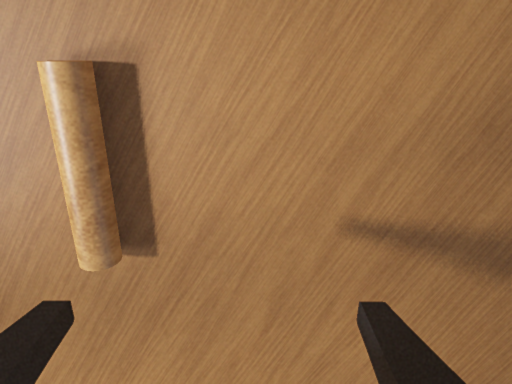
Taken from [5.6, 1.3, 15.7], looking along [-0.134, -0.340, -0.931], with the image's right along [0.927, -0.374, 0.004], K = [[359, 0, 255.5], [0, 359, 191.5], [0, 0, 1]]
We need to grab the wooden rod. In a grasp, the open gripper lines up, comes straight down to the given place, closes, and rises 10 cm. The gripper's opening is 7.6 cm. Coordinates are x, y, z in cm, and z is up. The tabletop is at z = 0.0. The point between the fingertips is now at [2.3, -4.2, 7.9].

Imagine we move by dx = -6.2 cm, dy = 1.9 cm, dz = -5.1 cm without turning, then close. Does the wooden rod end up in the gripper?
No
